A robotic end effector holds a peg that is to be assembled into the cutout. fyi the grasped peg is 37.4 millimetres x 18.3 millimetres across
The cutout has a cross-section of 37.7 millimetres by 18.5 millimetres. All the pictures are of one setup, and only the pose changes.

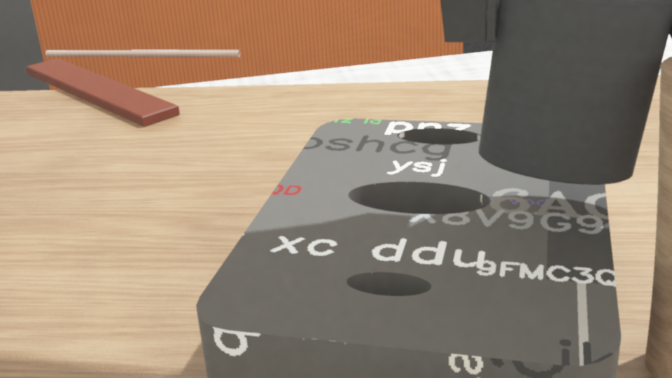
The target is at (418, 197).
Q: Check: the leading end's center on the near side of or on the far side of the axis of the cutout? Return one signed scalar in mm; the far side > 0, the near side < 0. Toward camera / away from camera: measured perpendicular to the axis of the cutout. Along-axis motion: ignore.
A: -2.5
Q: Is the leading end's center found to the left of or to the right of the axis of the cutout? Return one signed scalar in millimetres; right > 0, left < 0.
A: 33.8
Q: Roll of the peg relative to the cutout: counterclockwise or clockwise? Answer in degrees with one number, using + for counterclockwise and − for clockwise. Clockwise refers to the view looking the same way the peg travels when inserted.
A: -0.3

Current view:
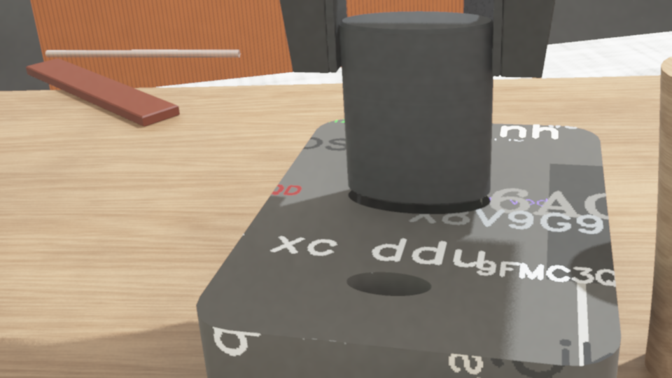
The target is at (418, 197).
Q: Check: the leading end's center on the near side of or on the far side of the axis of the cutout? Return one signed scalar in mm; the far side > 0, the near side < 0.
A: 0.0
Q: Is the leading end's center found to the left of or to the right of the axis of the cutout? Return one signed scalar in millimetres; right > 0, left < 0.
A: 0.0
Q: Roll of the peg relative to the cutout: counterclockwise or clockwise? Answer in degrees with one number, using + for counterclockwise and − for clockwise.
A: 0.0

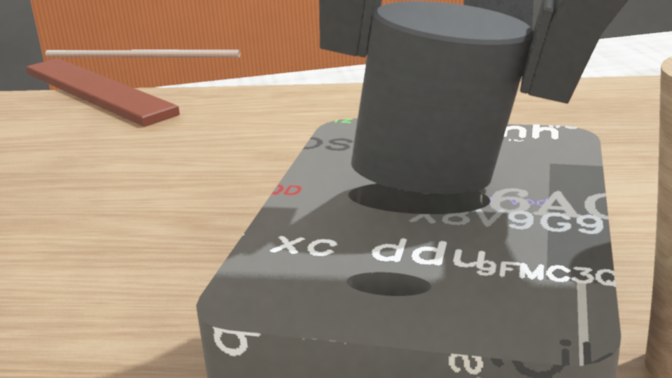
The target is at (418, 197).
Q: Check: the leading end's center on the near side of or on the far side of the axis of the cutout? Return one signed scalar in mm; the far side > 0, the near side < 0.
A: 3.5
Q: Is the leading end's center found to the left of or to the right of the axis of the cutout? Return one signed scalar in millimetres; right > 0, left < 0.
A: 0.8
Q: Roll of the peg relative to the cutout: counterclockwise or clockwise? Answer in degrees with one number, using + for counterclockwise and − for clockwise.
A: 11.8

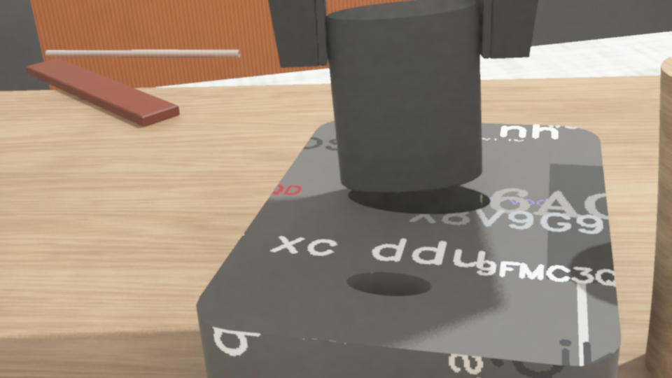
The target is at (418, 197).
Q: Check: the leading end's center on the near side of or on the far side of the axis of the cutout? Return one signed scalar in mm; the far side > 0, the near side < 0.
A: 2.4
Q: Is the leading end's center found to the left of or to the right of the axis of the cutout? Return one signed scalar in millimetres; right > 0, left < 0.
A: -1.7
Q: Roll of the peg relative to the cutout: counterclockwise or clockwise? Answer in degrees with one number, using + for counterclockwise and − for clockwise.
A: 13.3

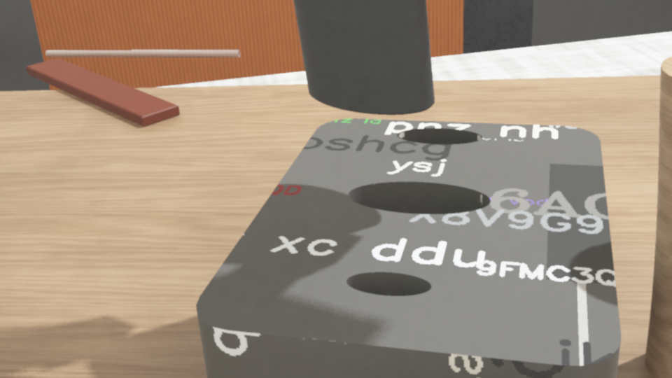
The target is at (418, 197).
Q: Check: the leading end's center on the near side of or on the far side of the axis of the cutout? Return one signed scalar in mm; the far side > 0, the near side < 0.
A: 4.2
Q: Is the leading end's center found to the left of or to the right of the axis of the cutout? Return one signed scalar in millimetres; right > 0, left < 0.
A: -11.8
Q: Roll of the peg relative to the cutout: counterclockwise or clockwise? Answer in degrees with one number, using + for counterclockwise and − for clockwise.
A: -23.8

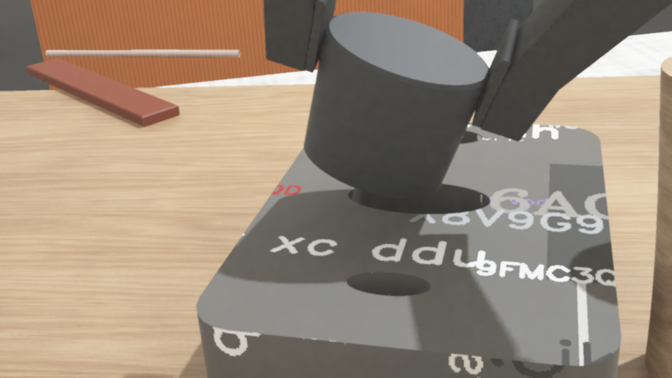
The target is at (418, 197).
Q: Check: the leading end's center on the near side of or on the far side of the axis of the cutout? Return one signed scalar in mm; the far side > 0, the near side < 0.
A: 1.9
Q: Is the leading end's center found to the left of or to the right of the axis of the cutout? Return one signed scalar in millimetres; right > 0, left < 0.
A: -11.9
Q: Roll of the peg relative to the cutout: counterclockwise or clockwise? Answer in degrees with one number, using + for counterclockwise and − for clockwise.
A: -1.5

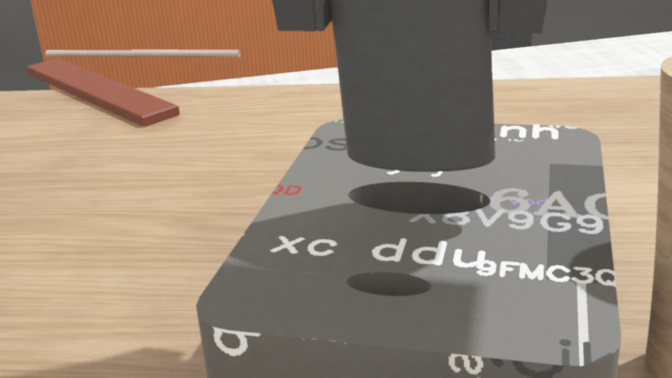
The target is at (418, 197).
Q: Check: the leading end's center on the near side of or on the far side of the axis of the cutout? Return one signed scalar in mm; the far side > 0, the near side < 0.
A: -8.5
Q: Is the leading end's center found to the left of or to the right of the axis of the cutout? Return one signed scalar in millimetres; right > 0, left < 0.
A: 0.5
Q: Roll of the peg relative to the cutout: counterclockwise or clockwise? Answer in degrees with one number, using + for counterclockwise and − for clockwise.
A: -7.7

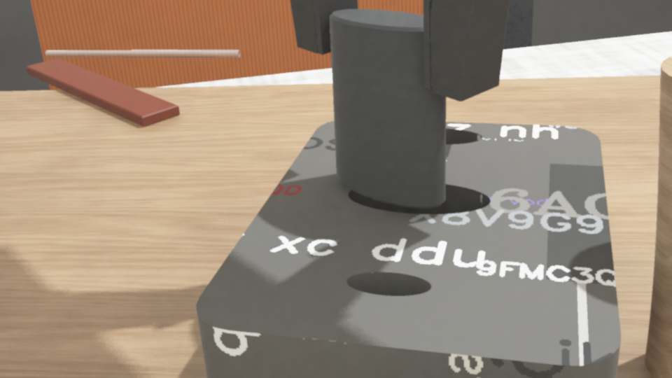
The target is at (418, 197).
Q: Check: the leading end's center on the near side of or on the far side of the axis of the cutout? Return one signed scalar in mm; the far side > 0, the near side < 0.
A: 2.7
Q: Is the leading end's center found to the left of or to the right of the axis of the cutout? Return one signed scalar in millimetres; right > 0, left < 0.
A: -7.7
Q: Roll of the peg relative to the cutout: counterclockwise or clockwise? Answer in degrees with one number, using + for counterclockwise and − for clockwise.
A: -36.1
